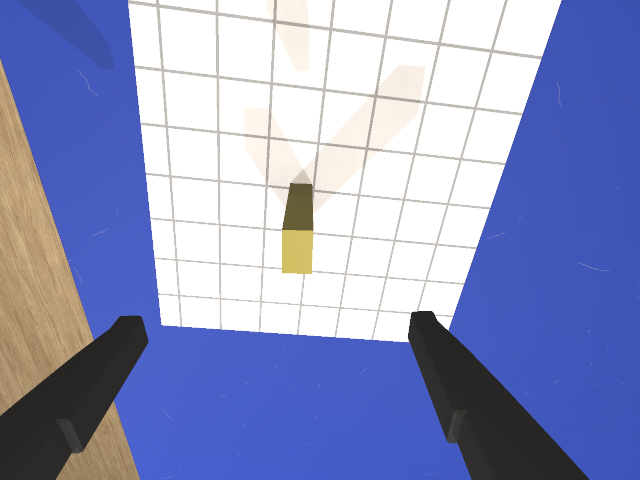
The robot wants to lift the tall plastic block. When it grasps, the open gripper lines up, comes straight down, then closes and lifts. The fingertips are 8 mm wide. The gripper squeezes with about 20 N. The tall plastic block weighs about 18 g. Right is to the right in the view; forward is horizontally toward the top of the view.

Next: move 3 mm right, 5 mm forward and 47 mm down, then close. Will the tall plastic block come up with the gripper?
No
